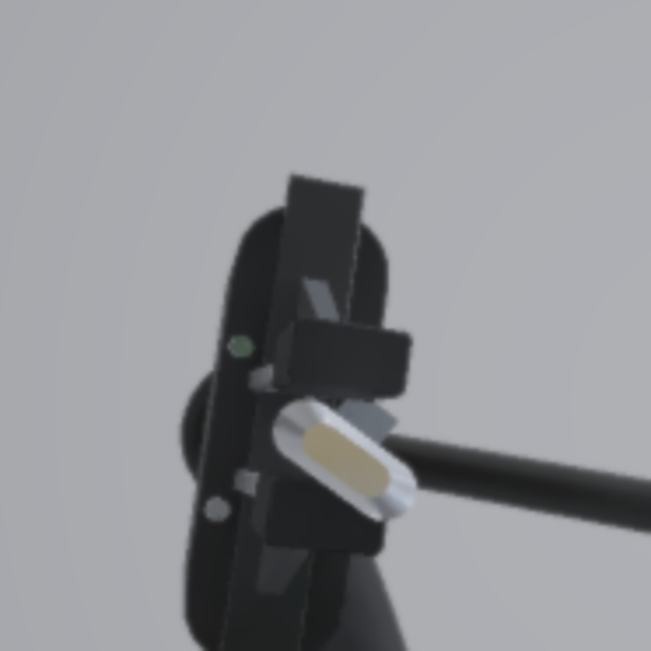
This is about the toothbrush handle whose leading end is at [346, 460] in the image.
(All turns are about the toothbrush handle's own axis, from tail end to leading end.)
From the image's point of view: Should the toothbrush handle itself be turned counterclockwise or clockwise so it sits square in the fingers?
counterclockwise
